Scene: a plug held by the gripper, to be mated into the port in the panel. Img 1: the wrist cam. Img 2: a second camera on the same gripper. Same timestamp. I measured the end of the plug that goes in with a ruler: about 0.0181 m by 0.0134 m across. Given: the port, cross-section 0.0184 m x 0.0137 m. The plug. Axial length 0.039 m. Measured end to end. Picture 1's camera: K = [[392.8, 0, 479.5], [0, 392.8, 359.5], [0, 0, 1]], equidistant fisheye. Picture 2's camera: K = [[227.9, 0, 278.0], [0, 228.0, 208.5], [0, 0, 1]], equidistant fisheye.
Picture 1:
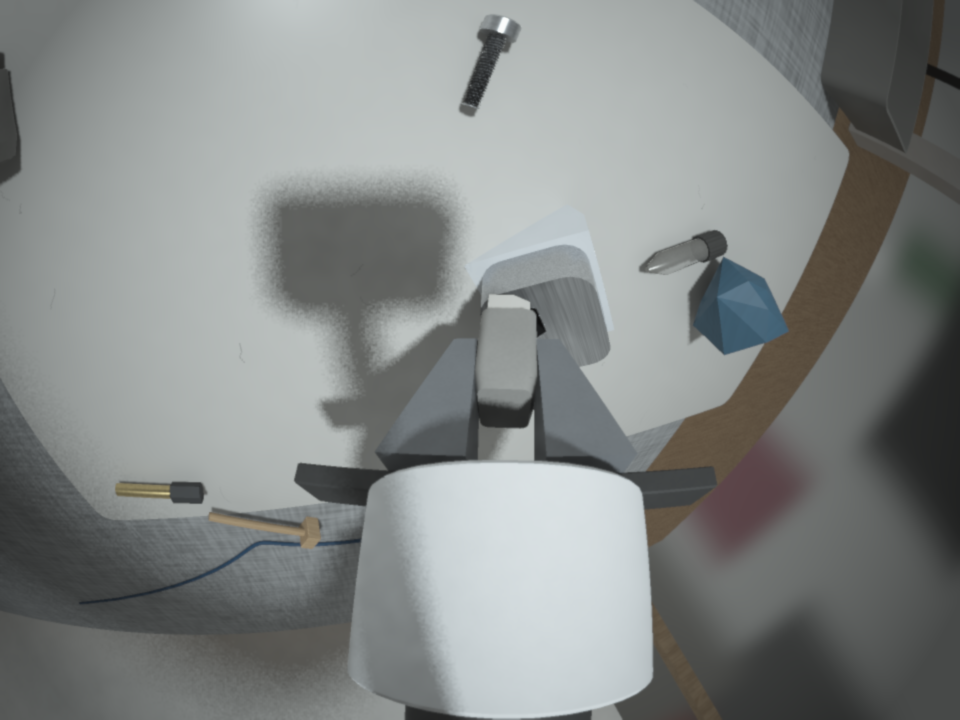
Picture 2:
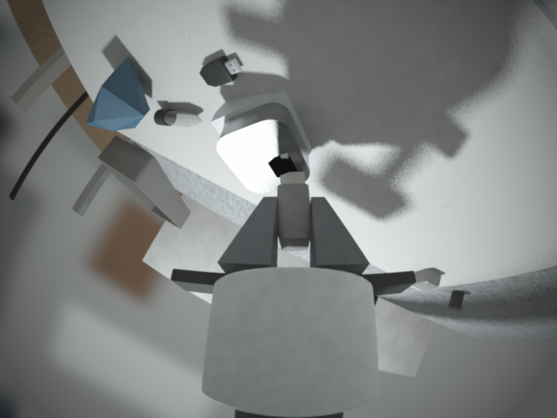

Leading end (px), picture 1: [509, 315]
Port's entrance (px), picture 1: [523, 324]
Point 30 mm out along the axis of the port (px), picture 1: [525, 394]
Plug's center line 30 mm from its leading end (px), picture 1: [505, 383]
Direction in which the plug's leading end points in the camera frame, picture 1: [0.09, -0.73, 0.67]
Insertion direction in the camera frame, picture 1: [0.05, -0.79, 0.61]
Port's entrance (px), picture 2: [283, 167]
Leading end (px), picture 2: [292, 181]
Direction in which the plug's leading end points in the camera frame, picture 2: [0.00, -0.87, 0.50]
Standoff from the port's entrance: 0.003 m
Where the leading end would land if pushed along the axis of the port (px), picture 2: [292, 177]
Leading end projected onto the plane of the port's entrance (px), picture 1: [509, 308]

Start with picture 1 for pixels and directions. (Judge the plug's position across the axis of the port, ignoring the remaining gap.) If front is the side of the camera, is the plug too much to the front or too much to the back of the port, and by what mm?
Too much to the front, 8 mm.

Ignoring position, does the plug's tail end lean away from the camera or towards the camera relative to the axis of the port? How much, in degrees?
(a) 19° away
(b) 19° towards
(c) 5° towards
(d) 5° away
c

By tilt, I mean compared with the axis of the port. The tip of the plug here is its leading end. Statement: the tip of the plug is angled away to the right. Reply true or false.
true

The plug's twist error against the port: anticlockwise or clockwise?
The twist error is clockwise.

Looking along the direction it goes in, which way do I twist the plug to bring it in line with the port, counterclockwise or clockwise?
Twist it 20° counterclockwise.

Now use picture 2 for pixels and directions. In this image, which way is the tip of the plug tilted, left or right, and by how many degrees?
Left, 2 degrees

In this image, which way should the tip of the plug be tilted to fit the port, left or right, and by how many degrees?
Right, 2 degrees

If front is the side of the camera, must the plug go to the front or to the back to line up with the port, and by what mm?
To the front, 8 mm.

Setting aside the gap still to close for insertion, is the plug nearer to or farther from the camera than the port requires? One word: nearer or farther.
farther

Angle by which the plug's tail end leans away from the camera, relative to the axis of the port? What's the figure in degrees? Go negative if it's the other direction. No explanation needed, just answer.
5
